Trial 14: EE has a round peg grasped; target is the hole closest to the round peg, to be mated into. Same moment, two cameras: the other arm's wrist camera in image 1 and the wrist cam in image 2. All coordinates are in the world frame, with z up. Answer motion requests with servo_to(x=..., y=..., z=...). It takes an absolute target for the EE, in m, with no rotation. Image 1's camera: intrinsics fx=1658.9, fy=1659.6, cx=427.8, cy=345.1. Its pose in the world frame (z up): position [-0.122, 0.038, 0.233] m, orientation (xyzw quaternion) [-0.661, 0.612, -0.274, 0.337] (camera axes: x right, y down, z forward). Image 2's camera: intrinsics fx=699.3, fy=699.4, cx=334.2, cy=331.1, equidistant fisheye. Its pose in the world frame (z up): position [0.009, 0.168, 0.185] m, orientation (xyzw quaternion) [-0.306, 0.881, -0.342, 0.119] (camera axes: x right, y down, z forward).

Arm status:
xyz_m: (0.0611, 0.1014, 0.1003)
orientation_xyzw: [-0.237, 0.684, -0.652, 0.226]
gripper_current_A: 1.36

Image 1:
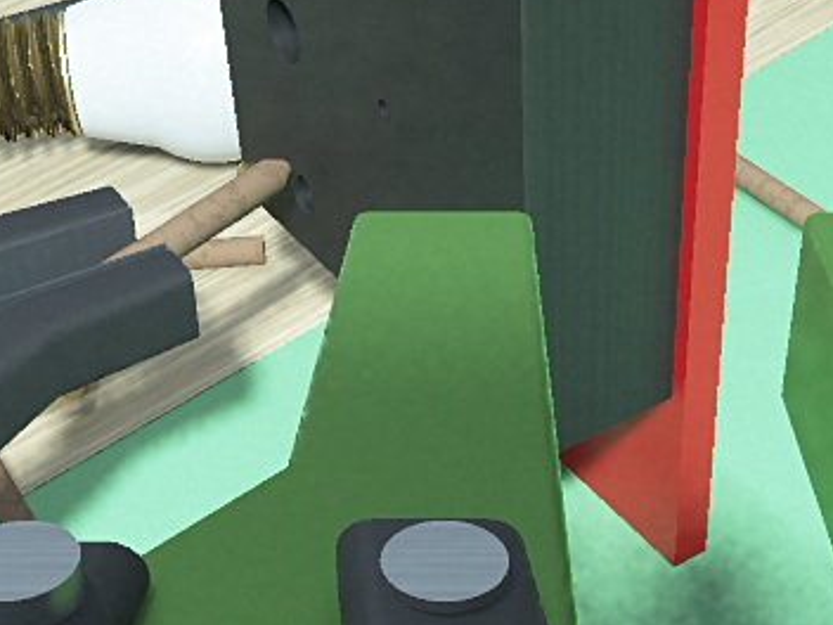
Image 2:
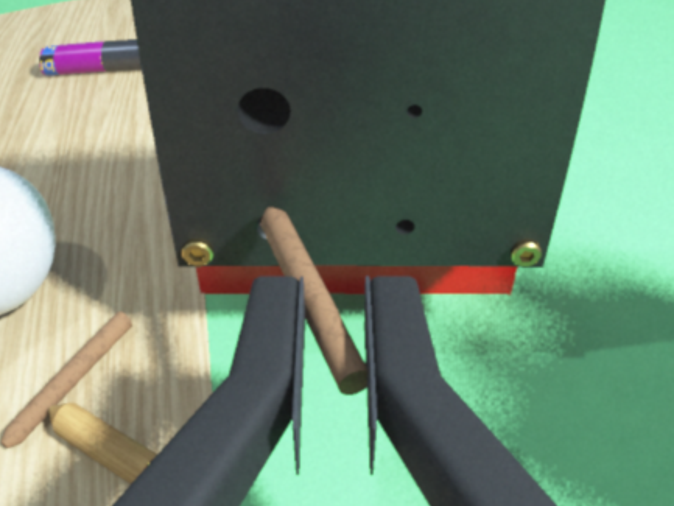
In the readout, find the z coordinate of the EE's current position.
0.1003 m
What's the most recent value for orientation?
[-0.237, 0.684, -0.652, 0.226]
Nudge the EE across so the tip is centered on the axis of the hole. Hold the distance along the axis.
servo_to(x=0.0611, y=0.1014, z=0.0946)
